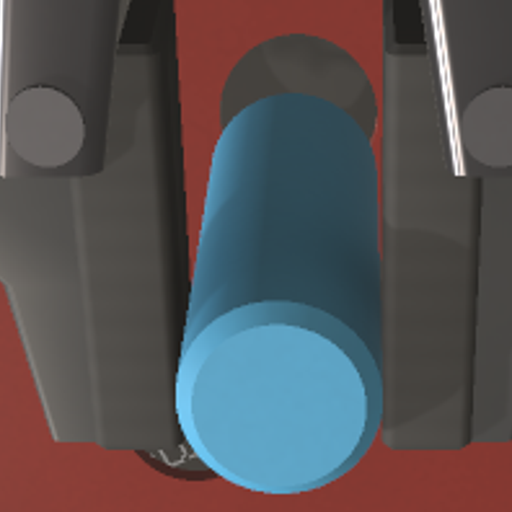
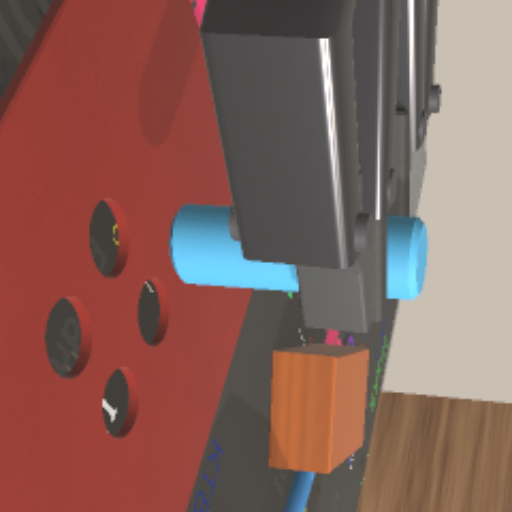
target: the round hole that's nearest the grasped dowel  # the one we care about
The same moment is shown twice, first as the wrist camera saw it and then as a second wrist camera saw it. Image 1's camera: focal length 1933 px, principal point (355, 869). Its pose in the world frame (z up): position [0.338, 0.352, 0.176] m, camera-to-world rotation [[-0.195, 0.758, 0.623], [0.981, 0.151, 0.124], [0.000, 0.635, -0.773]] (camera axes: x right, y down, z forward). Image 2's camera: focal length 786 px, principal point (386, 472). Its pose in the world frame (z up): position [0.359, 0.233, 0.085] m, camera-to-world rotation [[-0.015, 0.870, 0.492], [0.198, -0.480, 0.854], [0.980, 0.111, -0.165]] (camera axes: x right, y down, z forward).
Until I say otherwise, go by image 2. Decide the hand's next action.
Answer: It's lined up and straight, so slide it straight in.
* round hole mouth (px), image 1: (298, 116)
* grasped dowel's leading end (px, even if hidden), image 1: (294, 173)
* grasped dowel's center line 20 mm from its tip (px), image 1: (287, 275)
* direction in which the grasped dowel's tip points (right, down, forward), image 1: [0.00, -0.63, 0.77]
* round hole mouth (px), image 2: (110, 239)
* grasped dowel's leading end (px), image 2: (183, 243)
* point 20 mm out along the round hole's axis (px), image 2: (221, 246)
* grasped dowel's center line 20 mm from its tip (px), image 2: (298, 251)
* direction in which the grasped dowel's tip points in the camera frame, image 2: [-0.98, -0.11, 0.17]
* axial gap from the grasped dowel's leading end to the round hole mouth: 13.3 mm
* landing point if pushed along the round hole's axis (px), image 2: (110, 239)
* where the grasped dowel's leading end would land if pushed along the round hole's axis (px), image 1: (298, 116)
